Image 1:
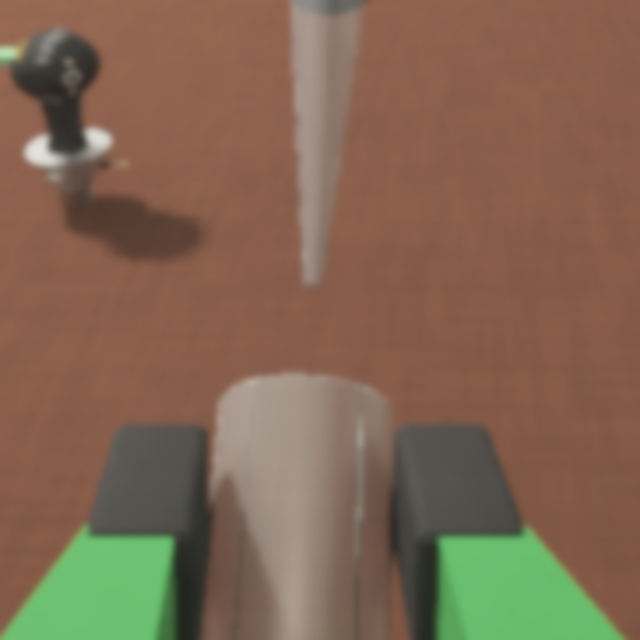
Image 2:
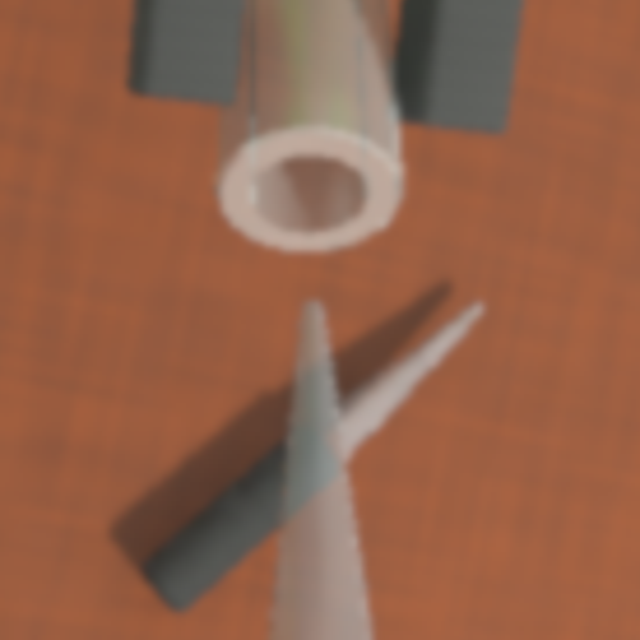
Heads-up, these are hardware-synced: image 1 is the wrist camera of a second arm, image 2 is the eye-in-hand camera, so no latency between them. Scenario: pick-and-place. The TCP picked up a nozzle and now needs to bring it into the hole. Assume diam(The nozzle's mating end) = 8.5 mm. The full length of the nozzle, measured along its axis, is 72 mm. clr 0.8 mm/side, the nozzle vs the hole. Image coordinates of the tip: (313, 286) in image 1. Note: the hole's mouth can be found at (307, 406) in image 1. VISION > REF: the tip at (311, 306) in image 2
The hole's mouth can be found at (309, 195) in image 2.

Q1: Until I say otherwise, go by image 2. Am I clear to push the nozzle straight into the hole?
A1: Yes. It's lined up and straight, so push it straight in.
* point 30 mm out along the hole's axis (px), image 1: (321, 129)
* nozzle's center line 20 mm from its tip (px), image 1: (321, 113)
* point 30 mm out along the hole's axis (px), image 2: (316, 499)
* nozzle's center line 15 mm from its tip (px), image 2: (315, 464)
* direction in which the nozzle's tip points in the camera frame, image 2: [-0.02, -0.83, 0.55]
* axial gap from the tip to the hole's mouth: 11.9 mm
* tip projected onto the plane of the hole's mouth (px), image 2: (309, 195)
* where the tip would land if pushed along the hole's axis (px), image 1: (307, 406)
